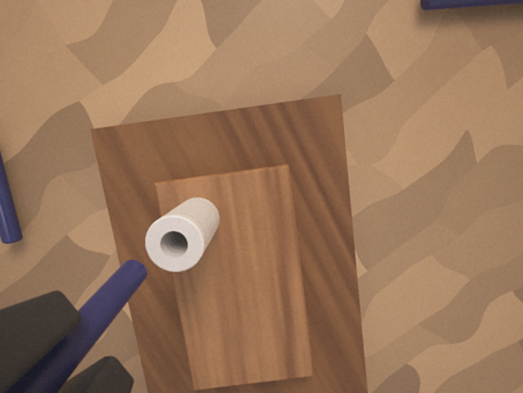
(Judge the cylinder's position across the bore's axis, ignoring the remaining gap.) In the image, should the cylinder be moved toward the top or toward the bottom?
Top

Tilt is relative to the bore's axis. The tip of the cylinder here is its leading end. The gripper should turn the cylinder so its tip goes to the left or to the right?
So the tip goes to the left.

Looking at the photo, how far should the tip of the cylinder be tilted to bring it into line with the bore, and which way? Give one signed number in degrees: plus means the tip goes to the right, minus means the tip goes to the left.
-6°

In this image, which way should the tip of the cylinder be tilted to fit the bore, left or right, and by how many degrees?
Left, 6 degrees

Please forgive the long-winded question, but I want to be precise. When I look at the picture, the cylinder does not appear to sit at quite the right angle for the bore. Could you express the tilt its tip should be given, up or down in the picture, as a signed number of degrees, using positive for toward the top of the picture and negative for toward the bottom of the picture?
-12°

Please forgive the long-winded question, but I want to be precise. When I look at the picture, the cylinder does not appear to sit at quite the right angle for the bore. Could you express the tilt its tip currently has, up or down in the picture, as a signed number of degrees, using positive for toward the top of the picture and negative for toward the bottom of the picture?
+12°

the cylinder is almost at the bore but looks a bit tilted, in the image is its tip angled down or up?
its tip is angled up.

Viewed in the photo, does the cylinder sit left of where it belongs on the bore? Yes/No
Yes

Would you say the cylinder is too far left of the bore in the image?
Yes

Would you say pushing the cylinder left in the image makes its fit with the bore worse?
Yes
